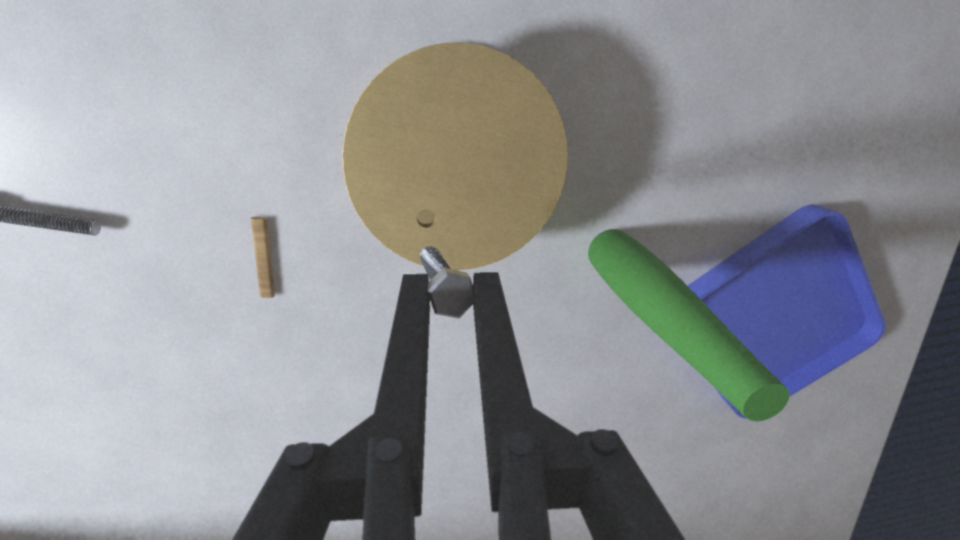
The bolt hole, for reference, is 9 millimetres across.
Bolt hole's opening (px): [426, 218]
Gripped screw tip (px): [429, 255]
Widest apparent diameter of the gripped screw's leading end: 20 px
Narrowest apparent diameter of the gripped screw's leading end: 19 px
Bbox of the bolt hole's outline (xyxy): [416, 209, 436, 227]
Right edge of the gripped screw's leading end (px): [439, 254]
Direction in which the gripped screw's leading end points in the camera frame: [-0.22, -0.26, 0.94]
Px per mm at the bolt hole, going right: 2.2
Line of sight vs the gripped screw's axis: 15°
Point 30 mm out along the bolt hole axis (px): [428, 243]
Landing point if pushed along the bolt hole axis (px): [426, 223]
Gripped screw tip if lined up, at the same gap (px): [429, 249]
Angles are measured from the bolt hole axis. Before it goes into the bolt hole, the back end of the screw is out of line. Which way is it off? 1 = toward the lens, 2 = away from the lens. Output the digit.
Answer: 1
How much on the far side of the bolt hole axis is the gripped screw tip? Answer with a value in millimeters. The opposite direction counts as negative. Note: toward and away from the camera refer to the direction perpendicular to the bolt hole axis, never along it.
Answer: 2.6
